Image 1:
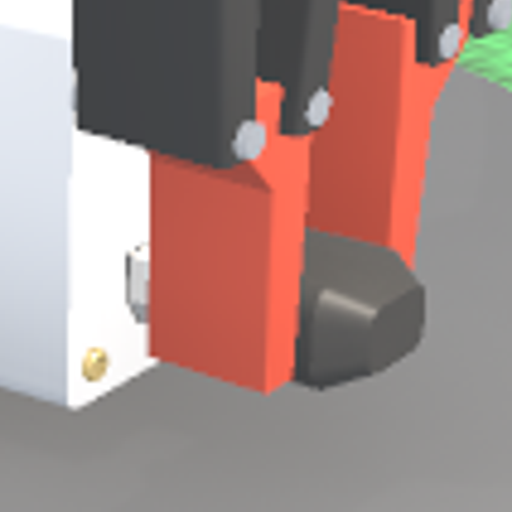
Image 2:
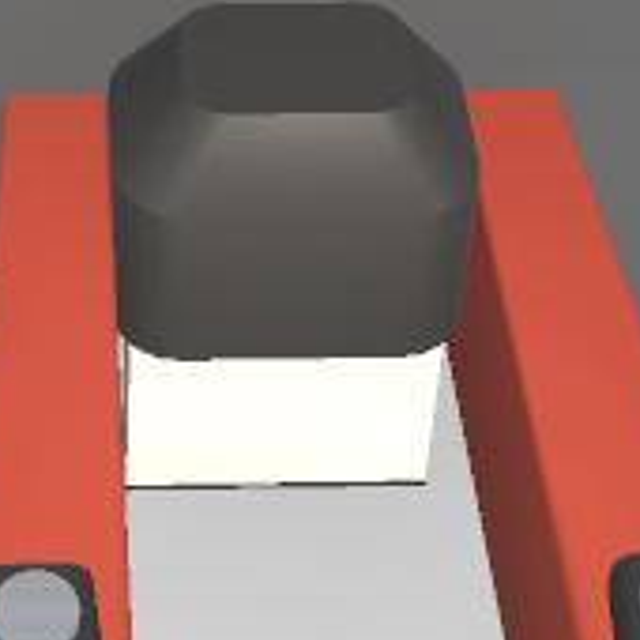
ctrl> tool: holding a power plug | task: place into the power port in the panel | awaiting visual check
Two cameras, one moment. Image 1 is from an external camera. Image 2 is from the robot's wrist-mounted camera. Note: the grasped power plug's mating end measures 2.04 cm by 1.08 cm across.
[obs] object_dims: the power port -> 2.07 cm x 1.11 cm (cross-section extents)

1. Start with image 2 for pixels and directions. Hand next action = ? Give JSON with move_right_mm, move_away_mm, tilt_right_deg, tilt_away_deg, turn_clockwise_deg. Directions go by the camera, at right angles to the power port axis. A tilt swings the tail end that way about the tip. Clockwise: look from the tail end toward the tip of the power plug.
{"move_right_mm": 0.0, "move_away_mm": 0.1, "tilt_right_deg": 0, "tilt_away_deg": 0, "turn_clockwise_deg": 0}
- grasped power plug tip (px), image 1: (169, 269)
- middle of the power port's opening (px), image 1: (168, 269)
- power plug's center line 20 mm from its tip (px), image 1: (296, 303)
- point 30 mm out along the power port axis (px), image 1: (361, 320)
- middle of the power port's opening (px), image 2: (267, 417)
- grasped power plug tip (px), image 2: (268, 416)
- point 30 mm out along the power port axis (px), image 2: (291, 115)
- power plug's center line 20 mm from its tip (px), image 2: (283, 222)
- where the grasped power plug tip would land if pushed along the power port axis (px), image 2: (267, 417)
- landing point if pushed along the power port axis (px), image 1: (168, 269)
